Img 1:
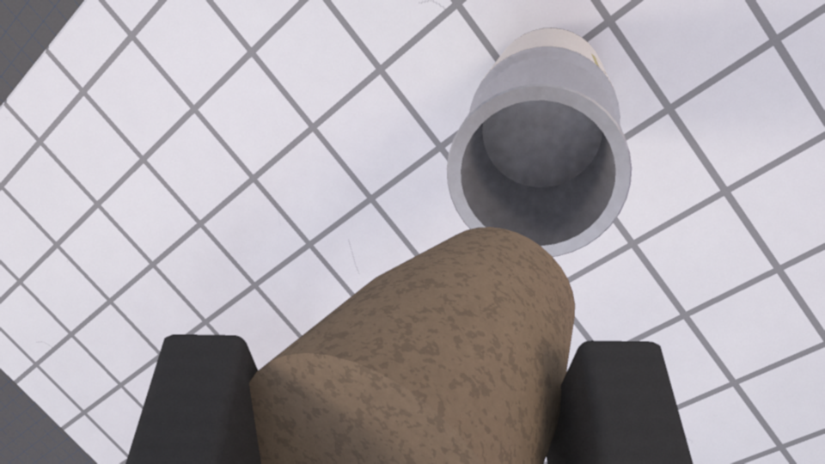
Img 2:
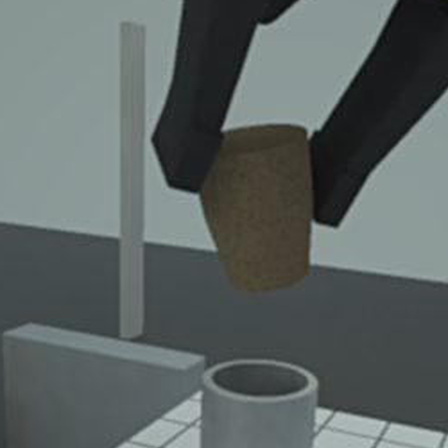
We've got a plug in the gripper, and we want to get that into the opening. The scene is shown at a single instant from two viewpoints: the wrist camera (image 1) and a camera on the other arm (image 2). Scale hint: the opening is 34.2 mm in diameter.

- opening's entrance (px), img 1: (535, 176)
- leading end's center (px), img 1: (499, 296)
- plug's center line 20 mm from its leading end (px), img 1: (450, 363)
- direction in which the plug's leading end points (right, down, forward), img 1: [0.47, -0.41, 0.78]
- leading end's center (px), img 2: (269, 274)
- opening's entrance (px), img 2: (260, 378)
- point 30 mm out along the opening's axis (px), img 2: (264, 296)
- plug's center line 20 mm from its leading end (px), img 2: (259, 215)
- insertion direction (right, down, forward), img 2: [-0.07, 0.96, 0.26]
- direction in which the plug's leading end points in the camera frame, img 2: [0.13, 0.88, 0.45]
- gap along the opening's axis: 40.0 mm
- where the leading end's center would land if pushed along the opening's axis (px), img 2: (262, 389)
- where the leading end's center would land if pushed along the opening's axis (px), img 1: (514, 214)

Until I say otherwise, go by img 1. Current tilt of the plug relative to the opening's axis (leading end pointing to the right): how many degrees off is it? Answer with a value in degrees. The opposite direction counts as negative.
+15

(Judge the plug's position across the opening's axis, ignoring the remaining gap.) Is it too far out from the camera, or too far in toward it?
Too far out from the camera, 9.7 mm.

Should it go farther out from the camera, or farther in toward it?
Farther in toward the camera, 9.7 mm.

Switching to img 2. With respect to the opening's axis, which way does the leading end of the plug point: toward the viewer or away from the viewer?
away

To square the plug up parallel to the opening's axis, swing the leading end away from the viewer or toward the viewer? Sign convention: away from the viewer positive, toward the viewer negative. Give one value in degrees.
-11

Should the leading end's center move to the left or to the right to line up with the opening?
left

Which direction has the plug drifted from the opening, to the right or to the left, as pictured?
It has drifted to the right.
